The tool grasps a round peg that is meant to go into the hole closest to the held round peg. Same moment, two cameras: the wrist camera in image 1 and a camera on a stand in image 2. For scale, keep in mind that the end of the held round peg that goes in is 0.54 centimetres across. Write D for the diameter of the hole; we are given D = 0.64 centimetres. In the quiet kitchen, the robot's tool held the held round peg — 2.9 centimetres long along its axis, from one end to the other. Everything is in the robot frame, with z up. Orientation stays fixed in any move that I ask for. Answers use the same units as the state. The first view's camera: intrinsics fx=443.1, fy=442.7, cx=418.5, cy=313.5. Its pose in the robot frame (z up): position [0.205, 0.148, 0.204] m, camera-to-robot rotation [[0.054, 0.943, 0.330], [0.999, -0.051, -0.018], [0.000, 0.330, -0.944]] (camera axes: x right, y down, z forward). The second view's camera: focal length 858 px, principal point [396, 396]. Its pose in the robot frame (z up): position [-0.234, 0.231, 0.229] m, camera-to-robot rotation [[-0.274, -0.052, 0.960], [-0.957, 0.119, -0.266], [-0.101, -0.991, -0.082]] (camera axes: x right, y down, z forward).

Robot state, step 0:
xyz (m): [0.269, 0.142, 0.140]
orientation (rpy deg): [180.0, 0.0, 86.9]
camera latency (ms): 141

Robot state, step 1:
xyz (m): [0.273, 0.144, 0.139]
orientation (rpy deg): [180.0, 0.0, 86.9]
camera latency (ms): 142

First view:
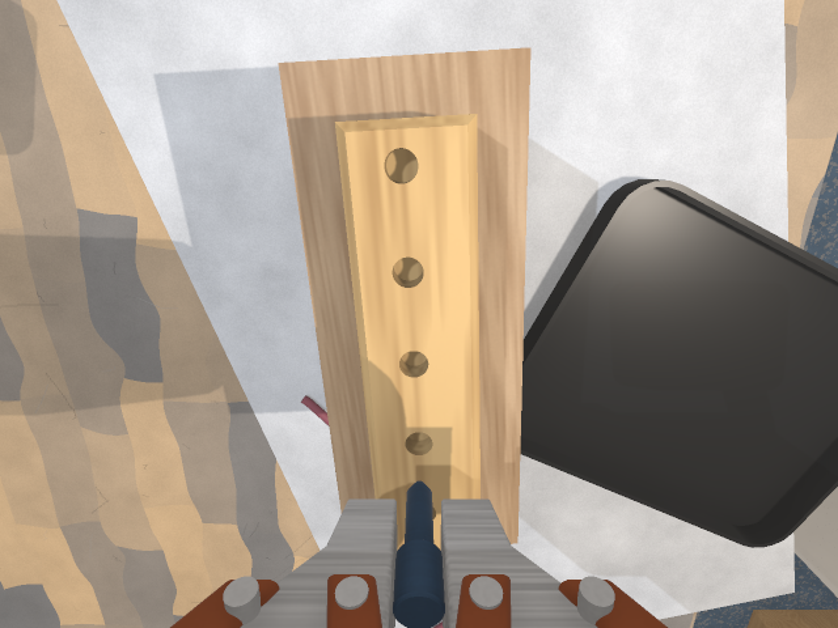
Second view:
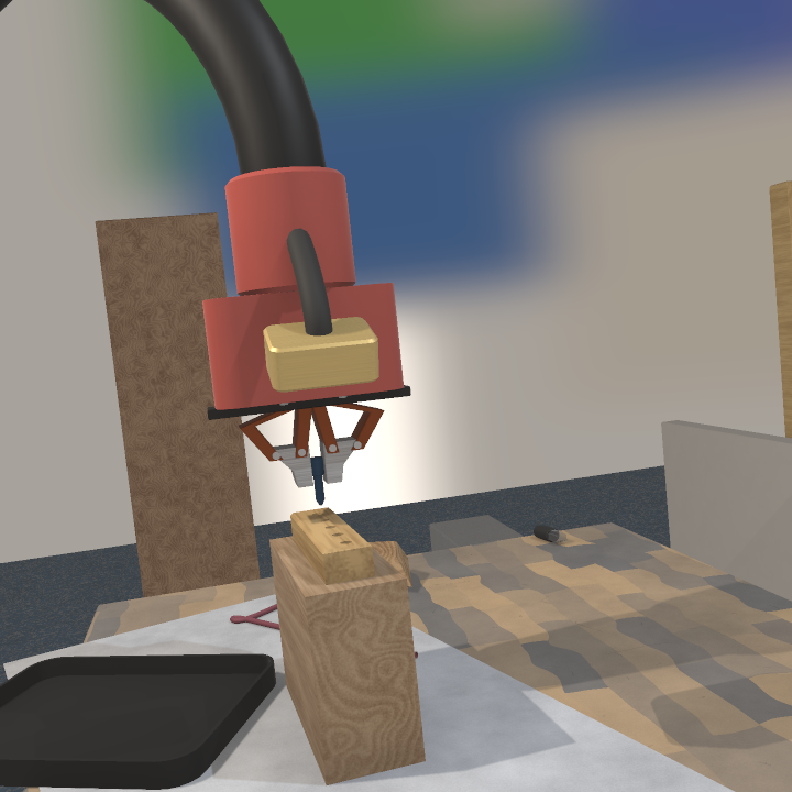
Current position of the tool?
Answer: [0.273, 0.144, 0.139]

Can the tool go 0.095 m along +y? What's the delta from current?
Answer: [0.000, 0.095, 0.000]
